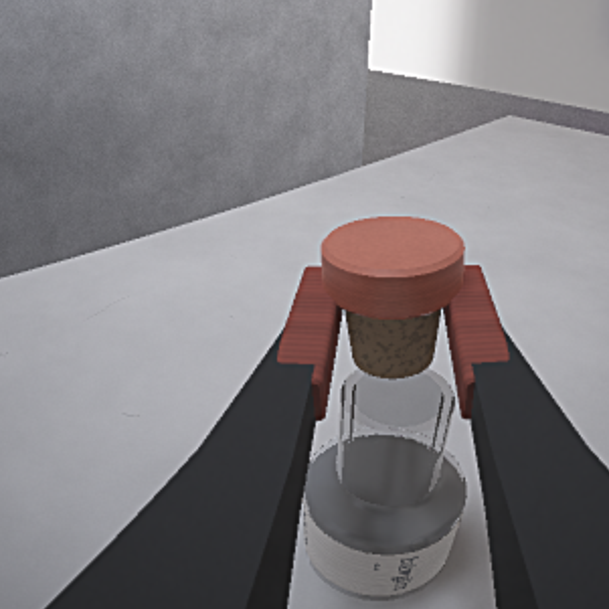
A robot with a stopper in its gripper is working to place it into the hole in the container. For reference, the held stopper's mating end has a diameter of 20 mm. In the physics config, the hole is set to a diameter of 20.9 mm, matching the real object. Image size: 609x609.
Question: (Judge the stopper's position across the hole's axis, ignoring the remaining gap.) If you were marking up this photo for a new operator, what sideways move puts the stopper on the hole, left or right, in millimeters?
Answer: Right, 2.2 mm
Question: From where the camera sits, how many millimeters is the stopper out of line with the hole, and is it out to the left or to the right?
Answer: 2.2 mm, to the left
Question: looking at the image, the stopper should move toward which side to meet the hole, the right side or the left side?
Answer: the right side
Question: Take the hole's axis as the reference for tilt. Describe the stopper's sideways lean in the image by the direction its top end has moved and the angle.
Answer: Left, 5°
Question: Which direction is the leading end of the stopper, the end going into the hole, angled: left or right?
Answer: right
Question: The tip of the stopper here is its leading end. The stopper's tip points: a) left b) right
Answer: b
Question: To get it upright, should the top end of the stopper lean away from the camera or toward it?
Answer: toward
